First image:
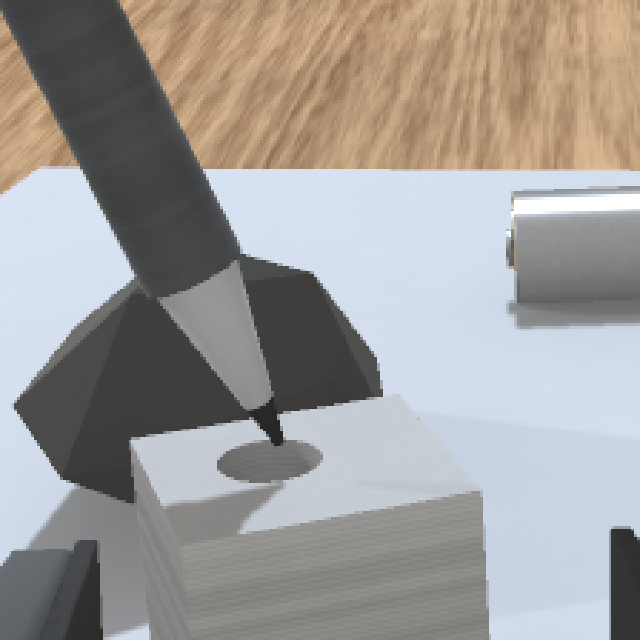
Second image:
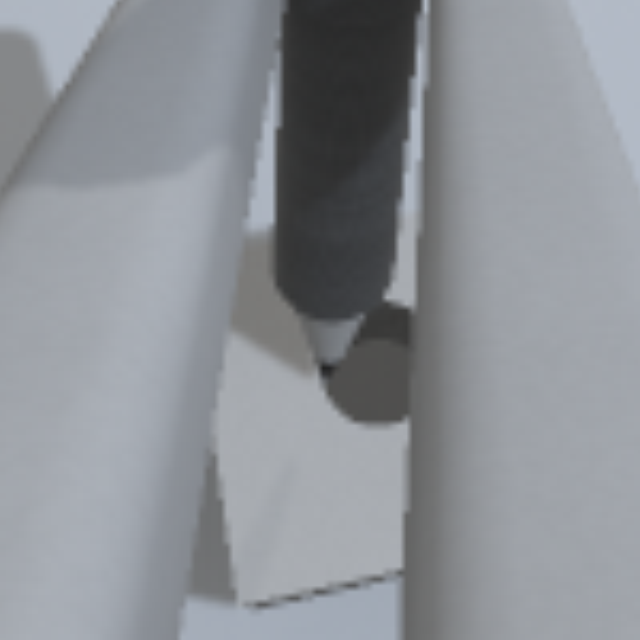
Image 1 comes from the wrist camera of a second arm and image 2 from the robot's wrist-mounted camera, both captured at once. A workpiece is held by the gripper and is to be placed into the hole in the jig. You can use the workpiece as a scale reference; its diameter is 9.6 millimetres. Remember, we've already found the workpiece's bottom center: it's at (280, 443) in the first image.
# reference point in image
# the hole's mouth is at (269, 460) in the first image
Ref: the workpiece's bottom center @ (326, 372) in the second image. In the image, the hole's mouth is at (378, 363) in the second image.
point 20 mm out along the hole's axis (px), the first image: (253, 260)
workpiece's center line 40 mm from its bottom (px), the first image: (85, 57)
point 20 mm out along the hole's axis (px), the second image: (378, 338)
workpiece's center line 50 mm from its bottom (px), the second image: (349, 40)
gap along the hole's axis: 3.5 mm
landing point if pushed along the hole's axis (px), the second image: (327, 376)
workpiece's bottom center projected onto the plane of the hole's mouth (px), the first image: (282, 478)

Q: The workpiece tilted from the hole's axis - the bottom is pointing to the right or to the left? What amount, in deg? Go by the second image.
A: left, 2°

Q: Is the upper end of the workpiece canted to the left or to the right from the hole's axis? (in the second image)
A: right

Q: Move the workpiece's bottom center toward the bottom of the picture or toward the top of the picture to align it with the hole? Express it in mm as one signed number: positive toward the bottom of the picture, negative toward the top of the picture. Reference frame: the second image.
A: -1.1

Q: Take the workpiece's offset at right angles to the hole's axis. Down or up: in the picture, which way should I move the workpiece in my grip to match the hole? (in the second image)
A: up

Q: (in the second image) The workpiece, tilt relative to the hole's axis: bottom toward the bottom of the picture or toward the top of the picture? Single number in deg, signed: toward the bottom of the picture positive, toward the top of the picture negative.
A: 21
